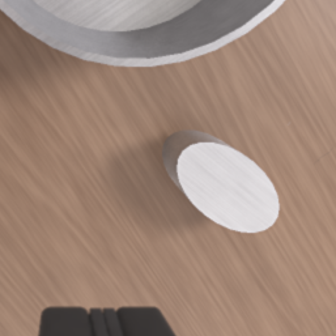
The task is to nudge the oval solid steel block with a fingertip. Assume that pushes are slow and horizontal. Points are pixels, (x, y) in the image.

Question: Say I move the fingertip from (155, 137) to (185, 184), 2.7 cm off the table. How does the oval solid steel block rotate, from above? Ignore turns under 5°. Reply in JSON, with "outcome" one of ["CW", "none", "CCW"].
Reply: {"outcome": "CCW"}
